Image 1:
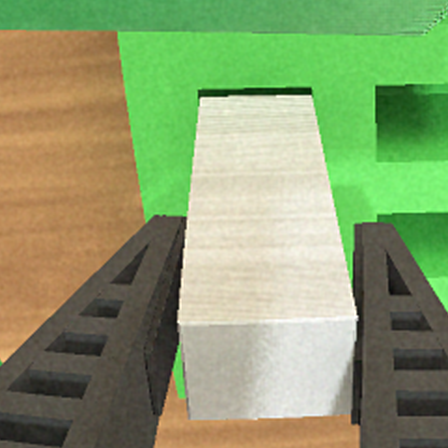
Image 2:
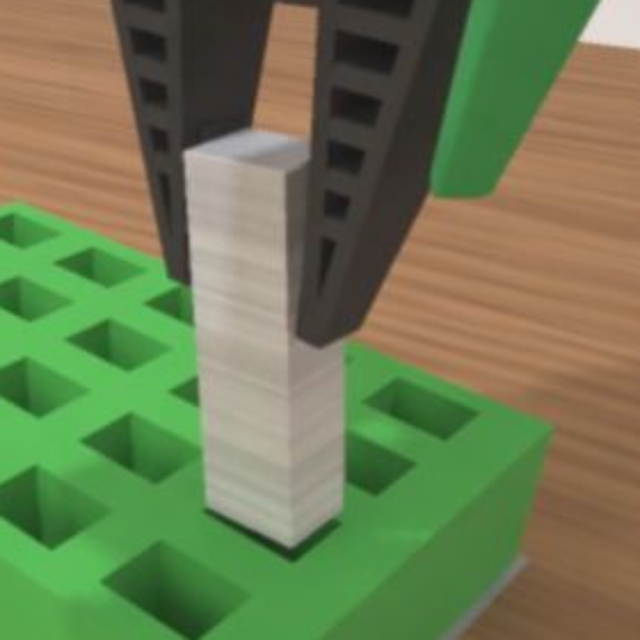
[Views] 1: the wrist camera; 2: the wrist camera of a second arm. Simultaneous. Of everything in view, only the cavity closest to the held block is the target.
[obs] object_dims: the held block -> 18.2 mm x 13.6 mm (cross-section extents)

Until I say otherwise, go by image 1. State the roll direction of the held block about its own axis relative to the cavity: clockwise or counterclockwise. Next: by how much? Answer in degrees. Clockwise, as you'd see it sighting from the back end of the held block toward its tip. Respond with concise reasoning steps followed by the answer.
Across its tip, its midline runs from (202, 134) to (311, 132)
Matched to the cavity, that would run from (202, 137) to (311, 129)
So it's rolled about 3° clockwise
Answer: clockwise, 3 degrees
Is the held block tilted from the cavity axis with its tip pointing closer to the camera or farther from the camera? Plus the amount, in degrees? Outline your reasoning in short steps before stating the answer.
If it were straight, the held block would be seen about 28° from end-on
It's seen about 24° from end-on
Its back end leans 28 - 24 = 4° closer to the camera, so its tip points farther from the camera
Answer: farther, 4 degrees
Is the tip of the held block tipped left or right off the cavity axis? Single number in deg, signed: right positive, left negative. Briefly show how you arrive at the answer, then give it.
Tip at (256, 133)
50 mm back along its center line: (265, 309)
If it were straight, that would be at (215, 328)
The difference has a component of 45.2 px right
At about 8.6 px/mm, that's 45.2 / 8.6 = 5.3 mm
Its back end leans asin(5.3 / 50) = 6° that way, so its tip points left
Answer: -6
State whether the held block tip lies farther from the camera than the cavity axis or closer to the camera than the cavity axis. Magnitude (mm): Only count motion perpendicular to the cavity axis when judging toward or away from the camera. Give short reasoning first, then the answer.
Image 1: tip at (256, 133), cavity at (257, 127)
Image 2: tip at (274, 509), cavity at (272, 517)
Let g be the gap along the axis, d the offset away from image 1's camera, and s the offset to the right in image 1
s ≈ 0.1 mm
In image 1 it looks 1.0 mm out along the axis: 0.46 g + 0.89 d = 1.0
In image 2 it looks 1.4 mm out along the axis: 0.79 g + 0.41 d + 0.44 s = 1.4
Solving: g = 1.5 mm, d = 0.3 mm
Answer: farther, 0.3 mm
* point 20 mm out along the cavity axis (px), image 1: (243, 188)
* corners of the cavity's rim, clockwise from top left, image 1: (197, 89), (312, 86), (316, 164), (205, 165)
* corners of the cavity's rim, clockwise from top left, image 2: (201, 511), (253, 475), (343, 523), (293, 563)
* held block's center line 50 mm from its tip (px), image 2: (266, 225)
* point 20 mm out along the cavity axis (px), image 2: (285, 417)
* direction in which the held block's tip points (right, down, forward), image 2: [0.07, 0.88, 0.48]
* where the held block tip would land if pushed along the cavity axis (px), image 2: (273, 516)
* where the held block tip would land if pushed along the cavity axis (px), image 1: (257, 129)
